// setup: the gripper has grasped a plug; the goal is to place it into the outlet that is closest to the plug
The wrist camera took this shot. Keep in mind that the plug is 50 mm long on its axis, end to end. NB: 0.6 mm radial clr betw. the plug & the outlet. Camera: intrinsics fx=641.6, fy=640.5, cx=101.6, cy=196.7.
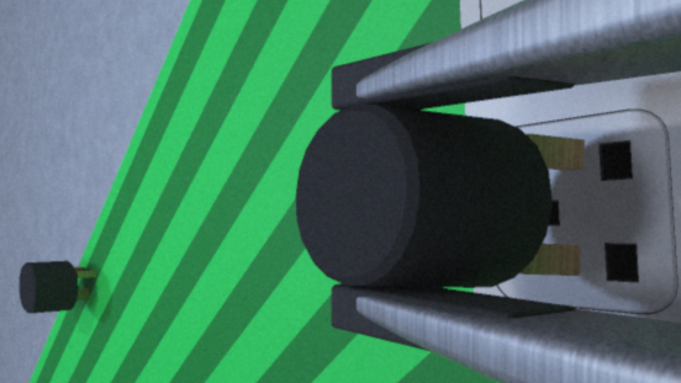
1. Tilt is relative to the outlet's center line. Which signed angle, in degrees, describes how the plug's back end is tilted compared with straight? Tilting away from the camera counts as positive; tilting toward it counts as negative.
+8°
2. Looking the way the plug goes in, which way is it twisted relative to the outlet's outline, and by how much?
Clockwise, 3°
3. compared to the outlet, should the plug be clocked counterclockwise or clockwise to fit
counterclockwise
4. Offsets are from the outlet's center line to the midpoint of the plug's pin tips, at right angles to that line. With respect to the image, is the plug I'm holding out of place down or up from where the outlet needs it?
up
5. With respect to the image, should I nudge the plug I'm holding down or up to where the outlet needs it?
down
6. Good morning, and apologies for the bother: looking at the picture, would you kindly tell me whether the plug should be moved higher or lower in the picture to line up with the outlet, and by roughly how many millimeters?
Lower, by 1.4 mm
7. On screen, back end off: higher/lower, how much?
Higher, 4°
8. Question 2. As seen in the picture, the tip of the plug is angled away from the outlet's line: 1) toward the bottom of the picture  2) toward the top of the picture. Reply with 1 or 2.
1
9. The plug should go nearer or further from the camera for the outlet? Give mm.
Nearer, 1.5 mm.
